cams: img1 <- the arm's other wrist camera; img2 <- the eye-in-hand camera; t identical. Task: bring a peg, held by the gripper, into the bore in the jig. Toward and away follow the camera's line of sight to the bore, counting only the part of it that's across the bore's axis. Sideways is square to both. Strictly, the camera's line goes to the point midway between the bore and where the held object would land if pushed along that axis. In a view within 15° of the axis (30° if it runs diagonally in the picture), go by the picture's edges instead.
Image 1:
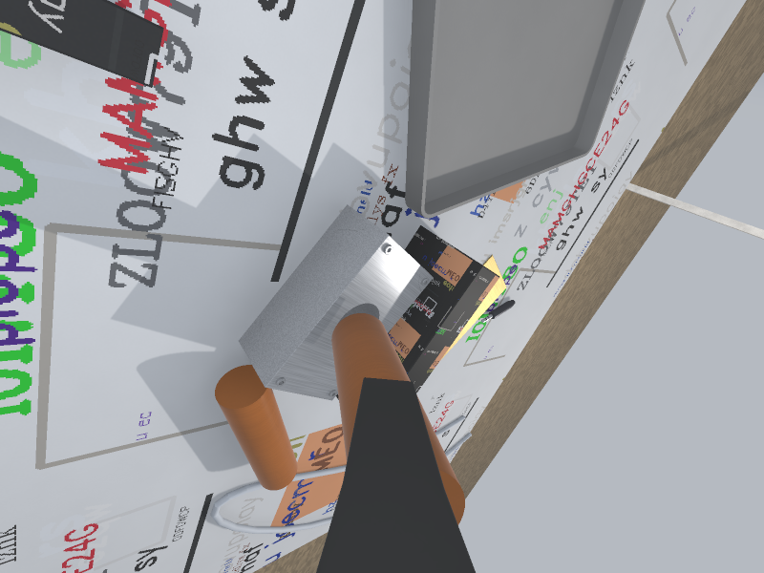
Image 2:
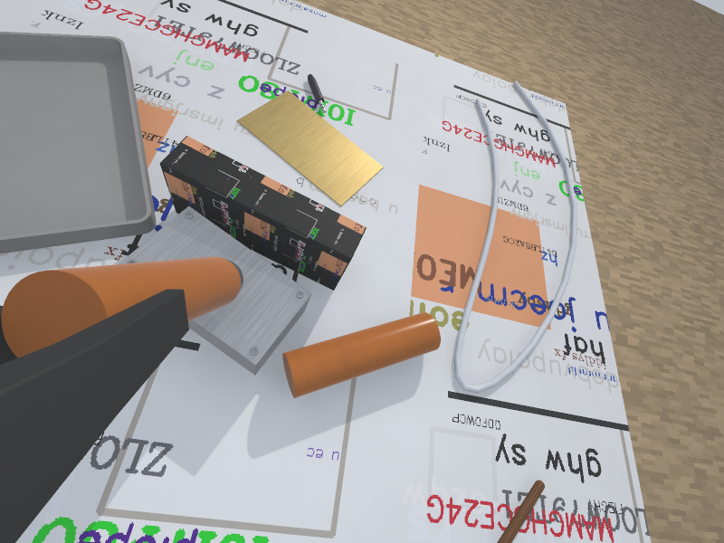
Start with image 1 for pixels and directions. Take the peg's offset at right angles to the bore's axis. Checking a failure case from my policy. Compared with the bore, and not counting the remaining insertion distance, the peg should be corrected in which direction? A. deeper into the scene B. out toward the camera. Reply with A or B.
A

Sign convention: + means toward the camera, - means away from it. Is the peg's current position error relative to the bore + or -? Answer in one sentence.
The error is +.

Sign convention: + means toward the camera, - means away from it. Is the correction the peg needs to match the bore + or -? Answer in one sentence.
The correction is -.

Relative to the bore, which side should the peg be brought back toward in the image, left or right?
Right

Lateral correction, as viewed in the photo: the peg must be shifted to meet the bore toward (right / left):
Right

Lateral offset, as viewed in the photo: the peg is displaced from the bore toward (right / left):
Left

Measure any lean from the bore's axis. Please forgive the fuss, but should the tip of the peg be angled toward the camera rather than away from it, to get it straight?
Yes

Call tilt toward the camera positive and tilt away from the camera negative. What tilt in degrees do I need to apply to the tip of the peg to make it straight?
+32°

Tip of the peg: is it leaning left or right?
Right.

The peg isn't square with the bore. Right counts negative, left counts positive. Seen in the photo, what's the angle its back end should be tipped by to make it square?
-10°

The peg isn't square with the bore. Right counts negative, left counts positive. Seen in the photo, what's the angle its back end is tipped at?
10°
